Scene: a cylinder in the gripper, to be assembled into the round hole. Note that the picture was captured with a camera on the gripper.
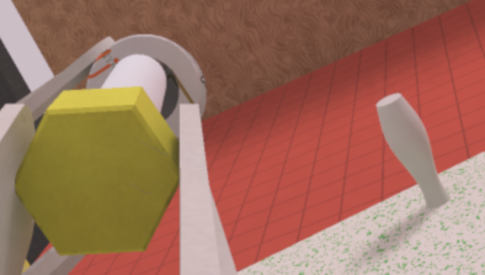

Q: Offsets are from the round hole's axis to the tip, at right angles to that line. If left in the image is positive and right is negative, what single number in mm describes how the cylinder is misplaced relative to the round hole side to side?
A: +0.9 mm

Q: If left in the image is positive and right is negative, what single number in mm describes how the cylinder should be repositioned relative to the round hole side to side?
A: -0.9 mm

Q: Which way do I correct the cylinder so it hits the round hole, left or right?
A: right

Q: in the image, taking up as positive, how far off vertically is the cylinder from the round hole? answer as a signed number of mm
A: +1.7 mm

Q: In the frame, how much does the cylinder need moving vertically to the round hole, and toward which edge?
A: 1.7 mm, toward the bottom edge

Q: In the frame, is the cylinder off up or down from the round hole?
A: up

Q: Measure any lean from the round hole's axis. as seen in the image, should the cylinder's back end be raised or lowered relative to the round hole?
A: it should be raised.
